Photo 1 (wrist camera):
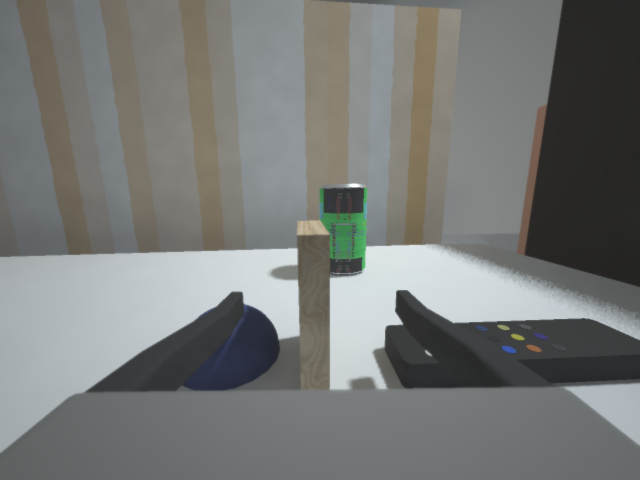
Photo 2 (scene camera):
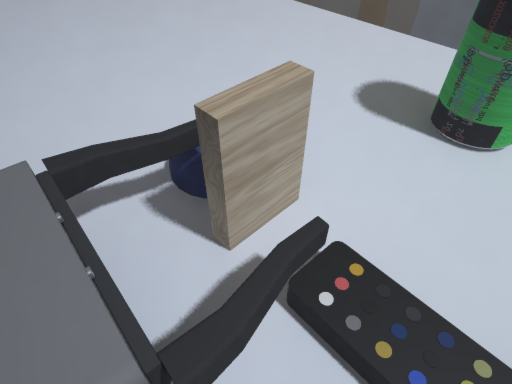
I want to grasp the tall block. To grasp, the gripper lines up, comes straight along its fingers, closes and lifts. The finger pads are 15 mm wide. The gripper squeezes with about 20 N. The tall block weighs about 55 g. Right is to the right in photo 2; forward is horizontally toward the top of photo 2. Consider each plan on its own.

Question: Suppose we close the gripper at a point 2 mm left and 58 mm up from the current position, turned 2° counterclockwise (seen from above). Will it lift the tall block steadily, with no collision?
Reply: No

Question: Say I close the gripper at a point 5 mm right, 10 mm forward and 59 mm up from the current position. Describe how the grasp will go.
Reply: The fingers miss it, and close on air.

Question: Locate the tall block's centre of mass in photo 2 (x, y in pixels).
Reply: (258, 162)
